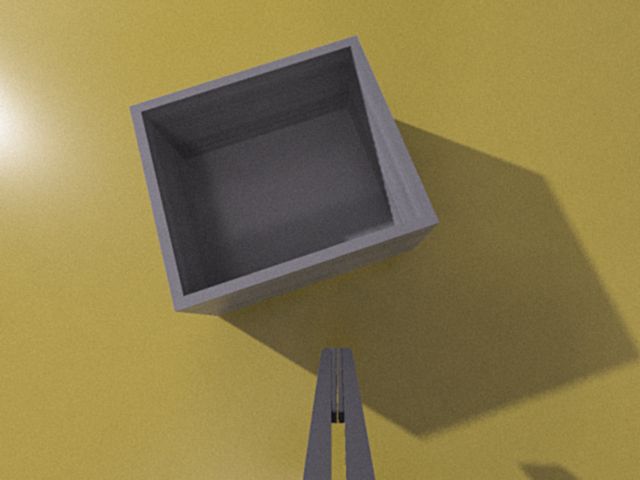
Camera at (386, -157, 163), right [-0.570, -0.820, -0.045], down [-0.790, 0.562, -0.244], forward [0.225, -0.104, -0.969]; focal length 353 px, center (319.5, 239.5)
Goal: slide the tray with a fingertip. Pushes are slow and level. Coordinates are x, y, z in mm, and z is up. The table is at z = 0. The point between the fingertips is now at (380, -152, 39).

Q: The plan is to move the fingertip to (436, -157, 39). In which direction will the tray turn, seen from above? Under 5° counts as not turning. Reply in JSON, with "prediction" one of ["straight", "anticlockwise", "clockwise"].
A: {"prediction": "clockwise"}
